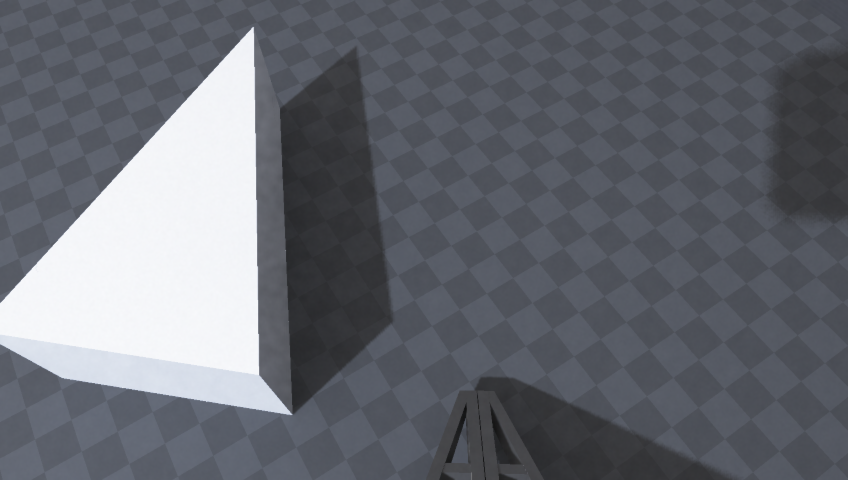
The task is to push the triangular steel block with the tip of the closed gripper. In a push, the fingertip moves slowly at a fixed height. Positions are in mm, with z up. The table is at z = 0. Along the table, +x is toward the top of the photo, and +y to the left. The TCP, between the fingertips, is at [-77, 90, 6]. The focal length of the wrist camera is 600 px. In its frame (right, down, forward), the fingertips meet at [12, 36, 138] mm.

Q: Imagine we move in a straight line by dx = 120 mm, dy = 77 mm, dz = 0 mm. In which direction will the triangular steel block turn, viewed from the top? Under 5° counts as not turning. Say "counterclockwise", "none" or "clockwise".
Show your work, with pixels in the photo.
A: The push goes from [476, 398] to [225, 34].
In the photo, it goes mostly up.
The center of mass is at [196, 253]. Projected to the push's height, it's at [209, 272].
The push's line passes right of the center of mass.
Pushing up, right of the center of mass, turns it counterclockwise.
Answer: counterclockwise

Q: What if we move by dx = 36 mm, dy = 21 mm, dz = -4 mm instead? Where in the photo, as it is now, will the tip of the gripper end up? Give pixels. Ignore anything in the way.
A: [392, 267]
